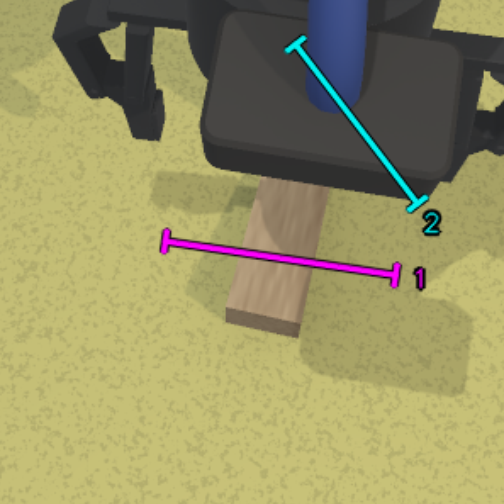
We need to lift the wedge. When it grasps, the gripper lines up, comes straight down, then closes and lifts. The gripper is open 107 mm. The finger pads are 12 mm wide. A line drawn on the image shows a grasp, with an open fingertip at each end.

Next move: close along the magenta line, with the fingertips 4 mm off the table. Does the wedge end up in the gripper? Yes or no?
Yes
